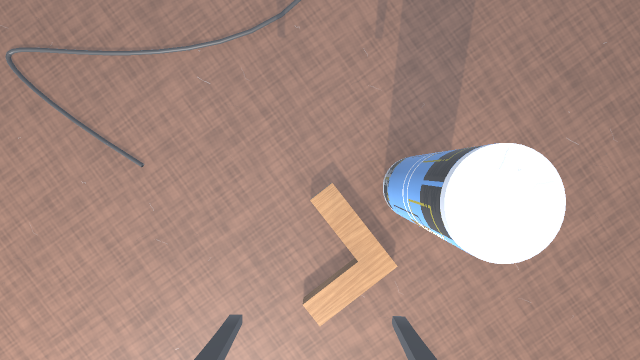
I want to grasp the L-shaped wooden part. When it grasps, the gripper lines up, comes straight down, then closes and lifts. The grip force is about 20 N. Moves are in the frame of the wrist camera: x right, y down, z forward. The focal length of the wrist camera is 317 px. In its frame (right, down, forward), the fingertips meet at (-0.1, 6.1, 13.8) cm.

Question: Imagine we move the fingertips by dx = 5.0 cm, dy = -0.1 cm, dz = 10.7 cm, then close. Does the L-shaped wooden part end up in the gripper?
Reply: No.

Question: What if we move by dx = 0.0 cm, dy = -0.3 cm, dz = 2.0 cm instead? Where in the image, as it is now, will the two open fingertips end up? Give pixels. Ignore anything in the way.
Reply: (252, 295) and (383, 296)

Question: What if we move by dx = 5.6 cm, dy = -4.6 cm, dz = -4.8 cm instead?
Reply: (400, 229) and (628, 232)
